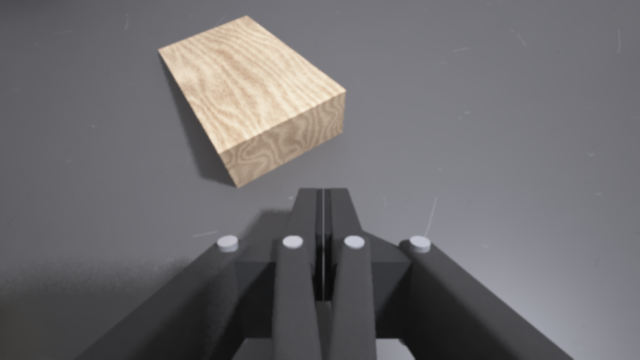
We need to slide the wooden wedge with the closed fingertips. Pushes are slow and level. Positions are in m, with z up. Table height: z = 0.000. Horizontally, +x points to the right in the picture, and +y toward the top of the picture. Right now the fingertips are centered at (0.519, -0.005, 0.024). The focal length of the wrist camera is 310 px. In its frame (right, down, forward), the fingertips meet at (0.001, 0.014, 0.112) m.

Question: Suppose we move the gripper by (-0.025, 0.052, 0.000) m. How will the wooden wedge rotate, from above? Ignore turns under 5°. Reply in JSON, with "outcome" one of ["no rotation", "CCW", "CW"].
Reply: {"outcome": "no rotation"}
